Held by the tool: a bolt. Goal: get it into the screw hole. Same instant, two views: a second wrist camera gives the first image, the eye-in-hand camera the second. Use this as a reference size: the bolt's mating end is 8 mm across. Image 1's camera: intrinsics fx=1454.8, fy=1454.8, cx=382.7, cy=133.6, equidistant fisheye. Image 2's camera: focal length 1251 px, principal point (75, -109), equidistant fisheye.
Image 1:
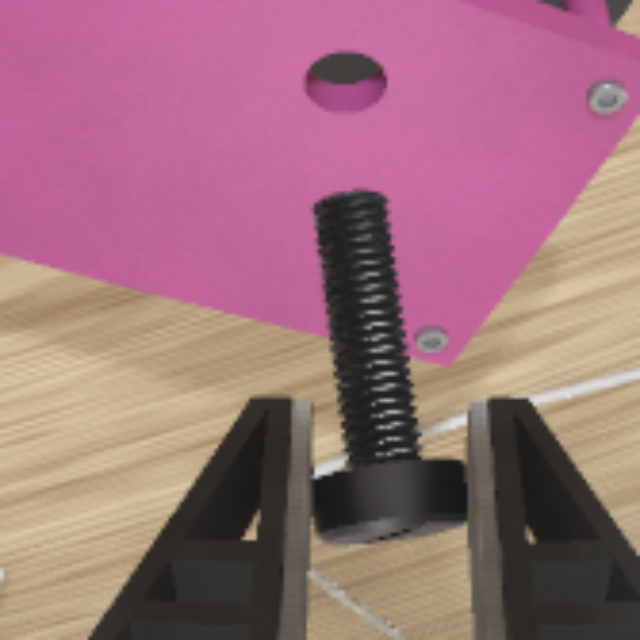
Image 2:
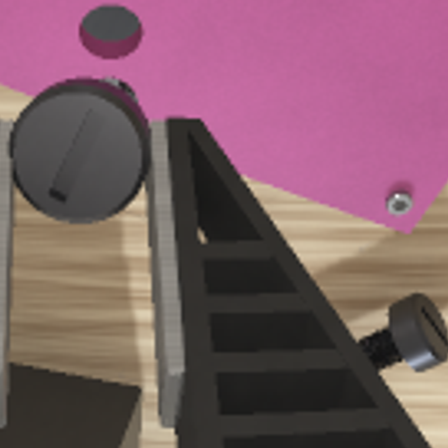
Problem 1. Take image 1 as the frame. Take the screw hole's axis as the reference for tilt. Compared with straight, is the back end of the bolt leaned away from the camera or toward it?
Away from the camera

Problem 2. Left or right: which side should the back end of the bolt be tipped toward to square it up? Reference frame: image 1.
Left

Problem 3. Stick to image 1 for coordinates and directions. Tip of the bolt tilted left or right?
Left
